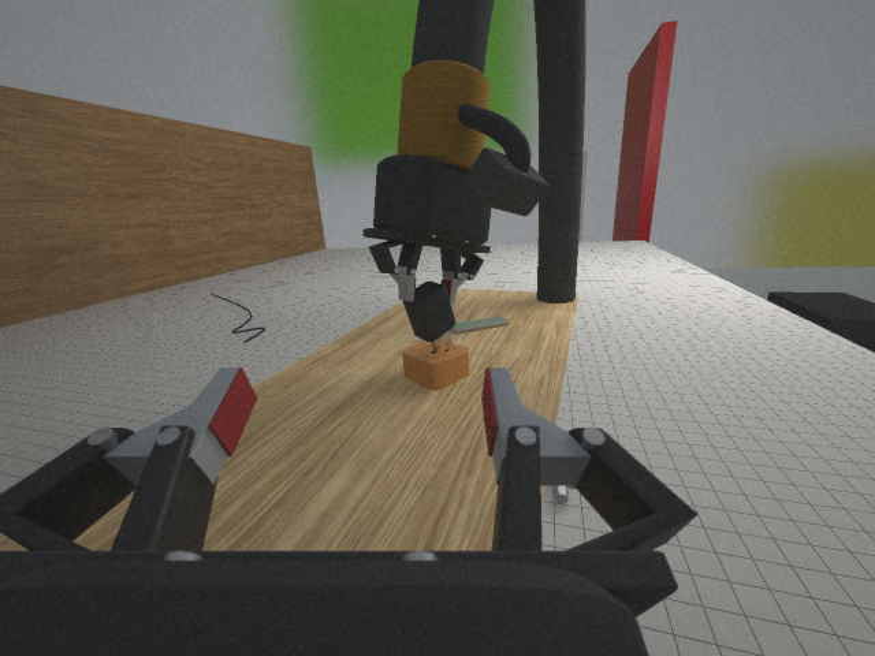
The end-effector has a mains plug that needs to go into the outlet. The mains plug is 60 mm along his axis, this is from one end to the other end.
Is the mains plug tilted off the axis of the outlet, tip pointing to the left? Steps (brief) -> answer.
Tip at [441, 346]
50 mm back along its center line: [426, 301]
If it were straight, that would be at [438, 293]
The difference has a component of 11.8 px to the left
At about 1.16 px/mm, that's 11.8 / 1.16 = 10.2 mm
Its upper end leans asin(10.2 / 50) = 12° that way, so its tip points to the right
Final answer: no
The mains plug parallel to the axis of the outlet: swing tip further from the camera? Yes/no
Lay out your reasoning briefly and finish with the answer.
If it were straight, the mains plug would be seen about 68° from end-on
It's seen about 54° from end-on
Its upper end leans 68 - 54 = 14° nearer to the camera, so its tip points further from the camera
Final answer: no
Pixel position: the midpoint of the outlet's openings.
[438, 350]
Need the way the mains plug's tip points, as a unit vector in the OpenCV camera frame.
[0.26, 0.80, 0.54]
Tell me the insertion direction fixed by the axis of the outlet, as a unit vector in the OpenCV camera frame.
[0.06, 0.94, 0.32]
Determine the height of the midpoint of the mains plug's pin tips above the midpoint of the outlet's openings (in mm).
2.6 mm
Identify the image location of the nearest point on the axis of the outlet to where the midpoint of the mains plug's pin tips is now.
[438, 347]
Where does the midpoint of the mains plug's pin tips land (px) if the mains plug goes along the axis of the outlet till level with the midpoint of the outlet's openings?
[441, 349]
